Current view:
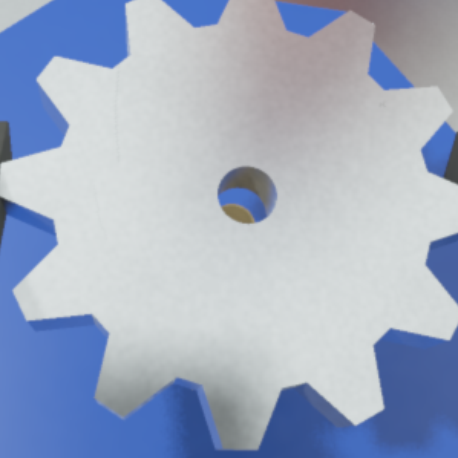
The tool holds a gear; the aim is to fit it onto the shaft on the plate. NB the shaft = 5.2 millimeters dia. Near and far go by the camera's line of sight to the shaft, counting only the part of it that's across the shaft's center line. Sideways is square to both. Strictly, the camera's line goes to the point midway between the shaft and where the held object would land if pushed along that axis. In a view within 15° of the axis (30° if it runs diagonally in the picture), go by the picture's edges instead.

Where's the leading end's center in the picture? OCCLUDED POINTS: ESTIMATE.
[238, 214]
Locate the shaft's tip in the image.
[232, 225]
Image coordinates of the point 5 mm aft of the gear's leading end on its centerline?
[244, 201]
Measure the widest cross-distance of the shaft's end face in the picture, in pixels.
46
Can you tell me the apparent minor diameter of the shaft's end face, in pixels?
44
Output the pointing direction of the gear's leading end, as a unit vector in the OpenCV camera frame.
[-0.12, 0.30, 0.95]
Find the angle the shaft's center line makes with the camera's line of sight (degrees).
17
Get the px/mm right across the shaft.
8.9
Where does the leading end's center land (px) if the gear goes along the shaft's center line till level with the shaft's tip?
[233, 226]
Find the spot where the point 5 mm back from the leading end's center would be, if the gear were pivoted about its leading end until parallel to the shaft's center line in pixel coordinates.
[244, 201]
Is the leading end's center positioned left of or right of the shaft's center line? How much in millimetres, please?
0.1 mm right
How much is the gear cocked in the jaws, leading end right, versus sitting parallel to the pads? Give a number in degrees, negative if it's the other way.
0
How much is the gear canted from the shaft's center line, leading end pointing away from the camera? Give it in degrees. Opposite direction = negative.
1
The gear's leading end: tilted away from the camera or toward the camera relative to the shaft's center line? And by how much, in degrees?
1° away
